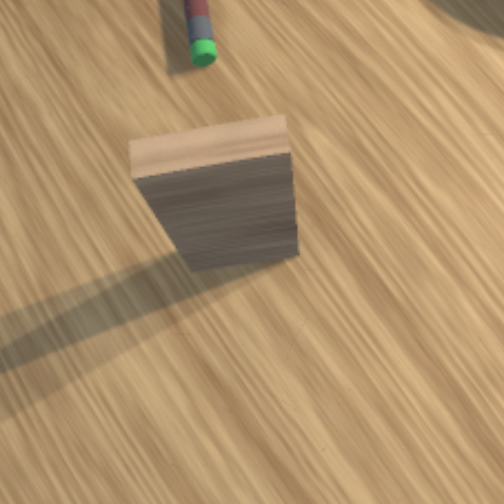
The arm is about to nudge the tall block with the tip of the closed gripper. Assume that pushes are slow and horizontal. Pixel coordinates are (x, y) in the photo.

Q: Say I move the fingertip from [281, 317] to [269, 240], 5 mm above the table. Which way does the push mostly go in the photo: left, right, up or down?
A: up

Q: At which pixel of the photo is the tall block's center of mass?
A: [229, 207]

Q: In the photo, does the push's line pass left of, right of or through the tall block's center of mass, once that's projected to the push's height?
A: Right of it

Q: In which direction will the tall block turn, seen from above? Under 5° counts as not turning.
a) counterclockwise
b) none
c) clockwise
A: a
